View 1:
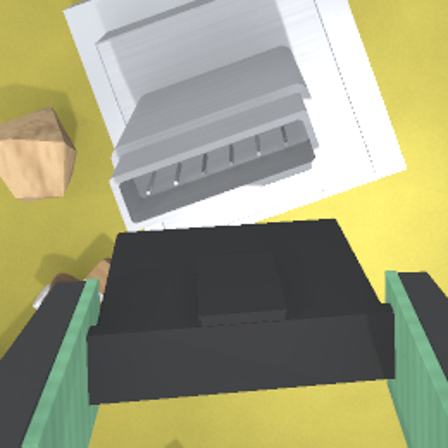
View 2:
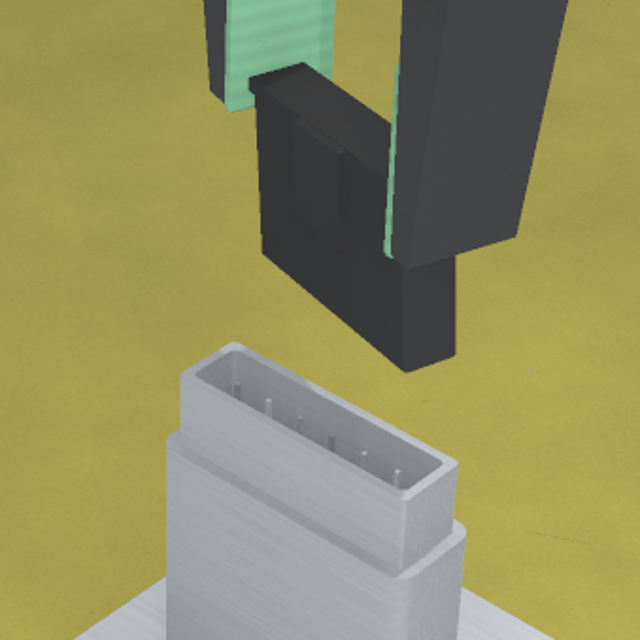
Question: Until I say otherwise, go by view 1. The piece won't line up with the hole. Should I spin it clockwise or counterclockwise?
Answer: Spin it 18° counterclockwise.
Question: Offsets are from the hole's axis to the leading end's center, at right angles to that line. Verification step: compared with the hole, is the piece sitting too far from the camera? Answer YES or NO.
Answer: YES
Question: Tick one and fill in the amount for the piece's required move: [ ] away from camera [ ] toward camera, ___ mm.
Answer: Toward camera, 6.9 mm
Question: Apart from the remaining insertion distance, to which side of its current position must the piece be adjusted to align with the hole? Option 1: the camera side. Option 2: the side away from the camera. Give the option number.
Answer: 1
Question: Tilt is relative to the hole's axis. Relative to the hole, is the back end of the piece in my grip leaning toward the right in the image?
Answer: Yes
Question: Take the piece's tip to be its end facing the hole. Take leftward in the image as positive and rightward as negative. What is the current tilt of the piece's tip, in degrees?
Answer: 4°
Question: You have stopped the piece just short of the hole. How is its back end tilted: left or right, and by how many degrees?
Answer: Right, 4°
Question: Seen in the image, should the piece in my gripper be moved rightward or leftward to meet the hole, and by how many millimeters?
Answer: Leftward, 2.7 mm
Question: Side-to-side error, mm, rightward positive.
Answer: 2.7 mm
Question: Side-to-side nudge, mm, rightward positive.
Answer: -2.7 mm
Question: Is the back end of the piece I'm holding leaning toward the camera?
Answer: Yes.
